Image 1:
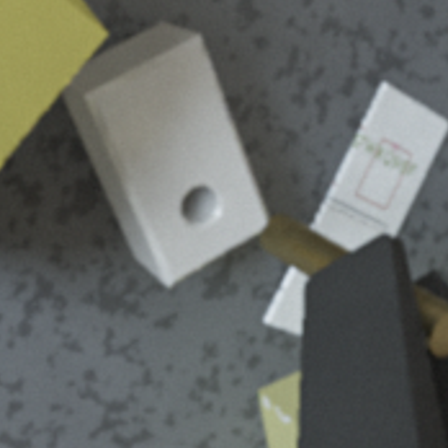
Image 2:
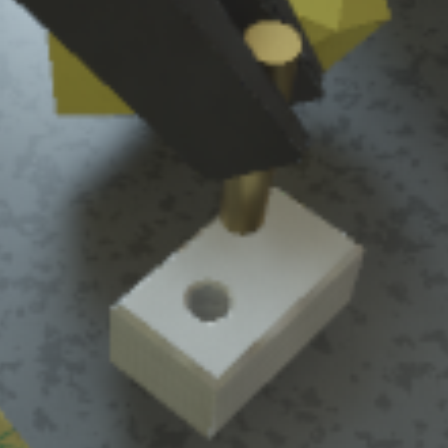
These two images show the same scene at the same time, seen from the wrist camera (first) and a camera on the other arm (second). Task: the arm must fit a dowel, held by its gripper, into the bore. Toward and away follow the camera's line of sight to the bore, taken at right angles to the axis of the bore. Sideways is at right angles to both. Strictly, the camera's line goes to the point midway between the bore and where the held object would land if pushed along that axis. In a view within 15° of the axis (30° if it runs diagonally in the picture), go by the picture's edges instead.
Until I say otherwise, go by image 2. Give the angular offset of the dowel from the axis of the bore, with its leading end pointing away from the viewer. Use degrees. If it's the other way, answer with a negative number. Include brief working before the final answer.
Leading end at (241, 215)
30 mm back along its center line: (263, 94)
If it were straight, that would be at (263, 77)
The difference has a component of 16.1 px toward the viewer
At about 5.05 px/mm, that's 16.1 / 5.05 = 3.2 mm
Its rear end leans asin(3.2 / 30) = 6° that way, so its leading end points away from the viewer
=> 6
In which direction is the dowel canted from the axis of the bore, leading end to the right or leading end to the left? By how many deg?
Left, 1°
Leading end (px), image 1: (278, 233)
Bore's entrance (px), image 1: (201, 206)
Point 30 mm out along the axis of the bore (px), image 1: (282, 260)
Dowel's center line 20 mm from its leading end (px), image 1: (354, 278)
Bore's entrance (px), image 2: (209, 301)
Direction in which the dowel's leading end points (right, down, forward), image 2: [0.00, 0.38, 0.93]
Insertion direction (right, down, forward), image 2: [0.00, 0.48, 0.88]
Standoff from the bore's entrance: 24.6 mm
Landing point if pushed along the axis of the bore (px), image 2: (227, 306)
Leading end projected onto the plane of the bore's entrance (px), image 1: (212, 192)
